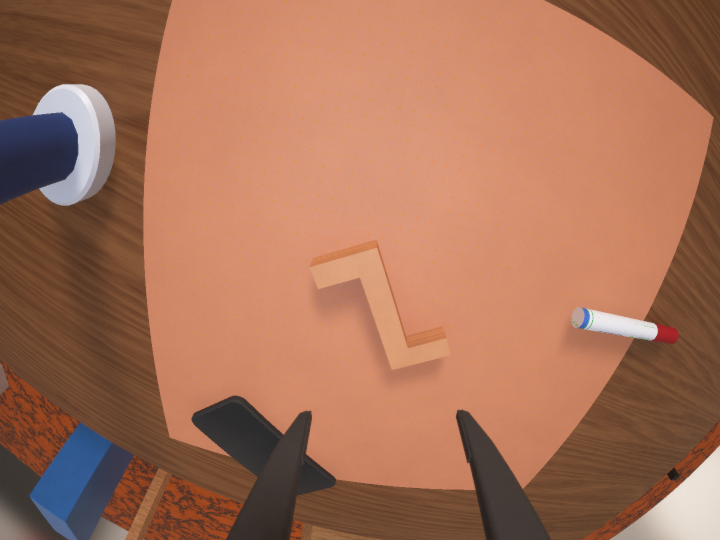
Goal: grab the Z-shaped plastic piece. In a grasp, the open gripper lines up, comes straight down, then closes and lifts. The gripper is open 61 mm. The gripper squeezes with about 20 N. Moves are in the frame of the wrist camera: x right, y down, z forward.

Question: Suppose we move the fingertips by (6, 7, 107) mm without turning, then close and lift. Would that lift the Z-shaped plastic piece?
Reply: No

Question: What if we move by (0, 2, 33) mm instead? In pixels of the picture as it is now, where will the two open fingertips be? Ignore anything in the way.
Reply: (320, 391) and (439, 391)

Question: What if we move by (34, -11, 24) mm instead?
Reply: (388, 372) and (508, 367)

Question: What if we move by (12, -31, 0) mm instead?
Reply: (339, 342) and (488, 340)

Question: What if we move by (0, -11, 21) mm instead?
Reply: (316, 374) and (446, 374)
